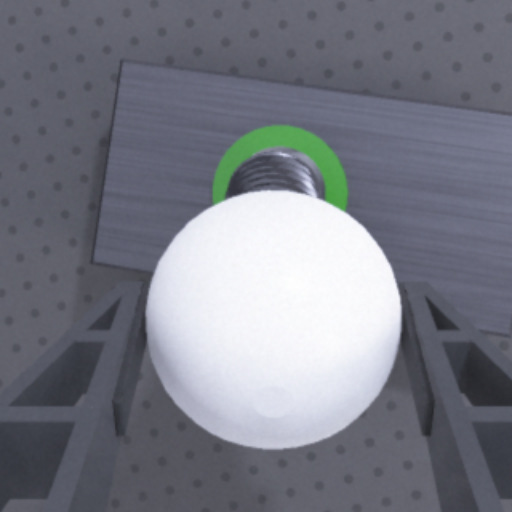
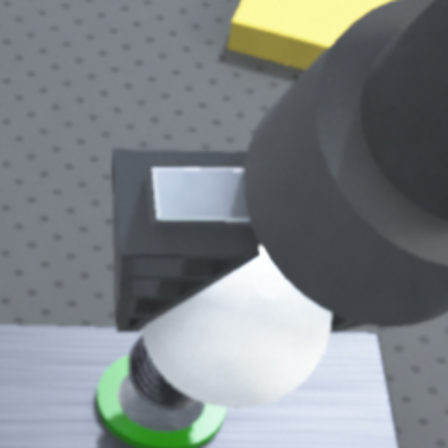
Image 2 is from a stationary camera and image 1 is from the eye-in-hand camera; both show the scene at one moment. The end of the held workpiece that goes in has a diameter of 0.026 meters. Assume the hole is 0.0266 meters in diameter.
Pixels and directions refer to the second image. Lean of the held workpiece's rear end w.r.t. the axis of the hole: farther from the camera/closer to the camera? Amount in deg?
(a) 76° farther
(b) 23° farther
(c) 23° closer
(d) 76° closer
c
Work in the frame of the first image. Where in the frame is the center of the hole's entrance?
(279, 193)
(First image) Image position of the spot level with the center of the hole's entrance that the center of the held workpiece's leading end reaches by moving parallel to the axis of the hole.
(279, 193)
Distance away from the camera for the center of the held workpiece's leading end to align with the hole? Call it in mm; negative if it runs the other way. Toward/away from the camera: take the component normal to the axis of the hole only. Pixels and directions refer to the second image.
-0.1
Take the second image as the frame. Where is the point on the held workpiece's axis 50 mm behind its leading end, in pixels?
(225, 321)
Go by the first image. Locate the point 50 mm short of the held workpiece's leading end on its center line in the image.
(273, 297)
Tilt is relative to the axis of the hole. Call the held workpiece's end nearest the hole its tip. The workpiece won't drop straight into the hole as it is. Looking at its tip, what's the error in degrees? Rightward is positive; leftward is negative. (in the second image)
-16°
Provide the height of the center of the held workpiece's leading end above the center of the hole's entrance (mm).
12.6 mm
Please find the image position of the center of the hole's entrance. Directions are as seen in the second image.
(161, 397)
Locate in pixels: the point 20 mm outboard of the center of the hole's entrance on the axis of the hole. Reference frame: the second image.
(169, 353)
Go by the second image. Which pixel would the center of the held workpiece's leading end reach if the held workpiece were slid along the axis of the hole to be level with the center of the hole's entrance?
(162, 397)
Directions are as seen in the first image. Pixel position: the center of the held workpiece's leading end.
(273, 193)
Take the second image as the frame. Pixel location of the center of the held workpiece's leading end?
(167, 369)
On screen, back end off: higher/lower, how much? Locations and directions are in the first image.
Lower, 26°
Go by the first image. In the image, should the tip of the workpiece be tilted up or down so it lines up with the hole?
down
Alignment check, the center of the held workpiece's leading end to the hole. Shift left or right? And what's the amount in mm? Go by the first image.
left, 0.2 mm
